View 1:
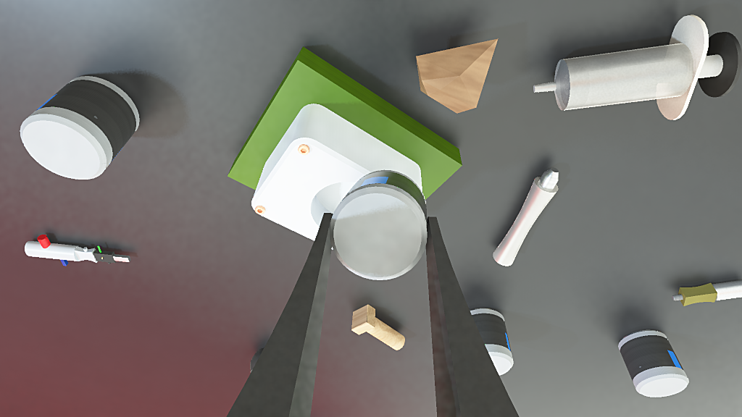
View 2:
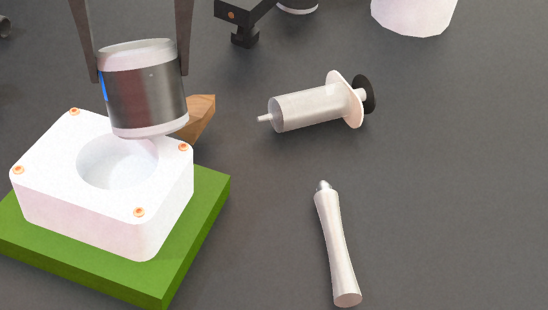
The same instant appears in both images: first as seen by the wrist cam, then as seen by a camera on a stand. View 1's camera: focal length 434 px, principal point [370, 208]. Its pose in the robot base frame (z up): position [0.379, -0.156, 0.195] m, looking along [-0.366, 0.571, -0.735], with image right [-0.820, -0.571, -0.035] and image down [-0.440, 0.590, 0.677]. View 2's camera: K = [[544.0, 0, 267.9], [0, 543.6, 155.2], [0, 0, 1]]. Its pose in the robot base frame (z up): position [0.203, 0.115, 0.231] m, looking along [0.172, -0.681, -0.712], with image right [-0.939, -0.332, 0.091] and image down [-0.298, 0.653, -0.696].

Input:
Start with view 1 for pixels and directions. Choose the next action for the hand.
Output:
Swing the gripped object's rear end 6.3° right and 27.7° away from the camera, pivoting on its leading end. Move the gripped object 16.8 mm left and 10.7 mm away from the camera. Then guide it straight in.
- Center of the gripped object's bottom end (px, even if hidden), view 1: [386, 208]
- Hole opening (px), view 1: [349, 212]
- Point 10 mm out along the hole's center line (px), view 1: [347, 227]
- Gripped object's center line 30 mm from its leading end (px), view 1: [379, 228]
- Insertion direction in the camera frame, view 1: [0.04, -0.68, 0.73]
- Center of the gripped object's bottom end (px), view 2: [152, 128]
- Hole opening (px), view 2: [117, 159]
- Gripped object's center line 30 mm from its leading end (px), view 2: [138, 65]
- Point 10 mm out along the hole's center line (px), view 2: [115, 144]
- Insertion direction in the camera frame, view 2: [-0.09, 0.70, 0.71]
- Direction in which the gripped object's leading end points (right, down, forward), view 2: [0.13, 0.93, 0.34]
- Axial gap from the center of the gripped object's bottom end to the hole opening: 7.7 mm
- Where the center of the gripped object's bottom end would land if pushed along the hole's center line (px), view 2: [153, 140]
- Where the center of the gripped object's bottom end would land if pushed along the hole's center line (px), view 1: [386, 197]
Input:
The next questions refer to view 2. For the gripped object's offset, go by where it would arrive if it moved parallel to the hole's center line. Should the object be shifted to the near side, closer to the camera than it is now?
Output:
Yes
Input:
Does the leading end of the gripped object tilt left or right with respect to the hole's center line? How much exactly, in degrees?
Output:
Right, 5.5°
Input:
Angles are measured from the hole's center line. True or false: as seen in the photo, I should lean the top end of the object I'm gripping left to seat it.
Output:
False
